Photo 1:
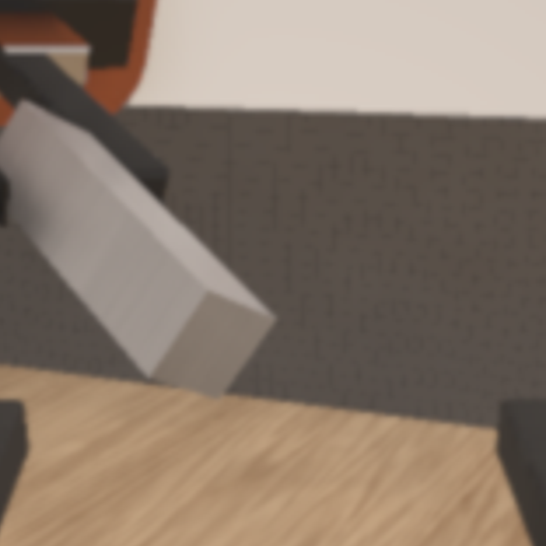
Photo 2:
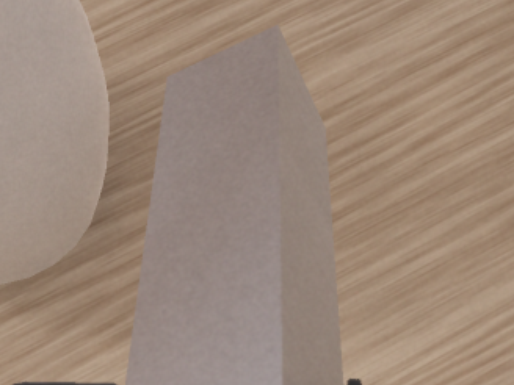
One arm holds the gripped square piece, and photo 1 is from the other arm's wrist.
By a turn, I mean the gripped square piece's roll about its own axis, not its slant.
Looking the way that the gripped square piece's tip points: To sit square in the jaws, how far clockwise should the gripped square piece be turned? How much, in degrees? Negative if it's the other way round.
27
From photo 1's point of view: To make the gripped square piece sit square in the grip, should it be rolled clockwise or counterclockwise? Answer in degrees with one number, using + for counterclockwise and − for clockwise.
27
